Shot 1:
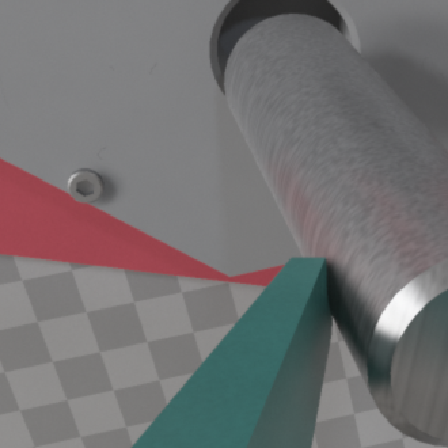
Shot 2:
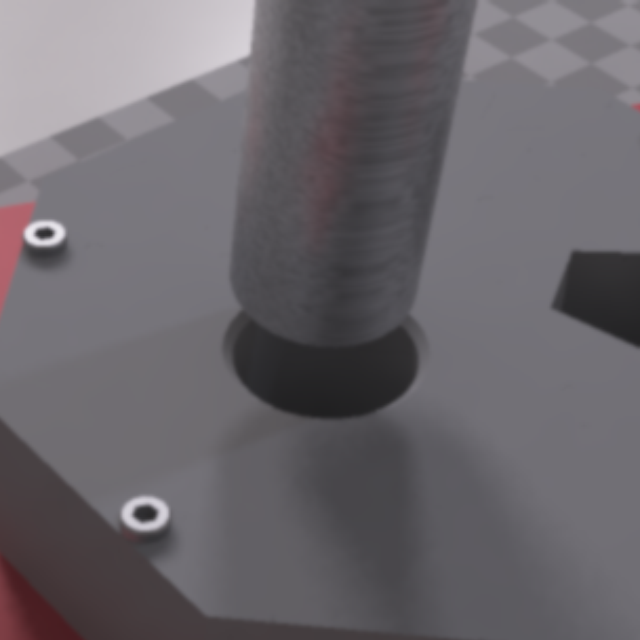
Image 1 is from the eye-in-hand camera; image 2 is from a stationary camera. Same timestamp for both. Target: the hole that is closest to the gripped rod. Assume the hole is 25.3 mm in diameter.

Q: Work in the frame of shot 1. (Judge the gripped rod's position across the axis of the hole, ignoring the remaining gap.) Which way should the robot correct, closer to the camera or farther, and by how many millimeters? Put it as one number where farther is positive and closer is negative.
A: -1.3 mm
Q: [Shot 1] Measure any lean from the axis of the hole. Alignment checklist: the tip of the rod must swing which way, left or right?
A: right
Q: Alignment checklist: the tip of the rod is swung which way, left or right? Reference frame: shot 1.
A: left
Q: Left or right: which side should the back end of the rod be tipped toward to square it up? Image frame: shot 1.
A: Left
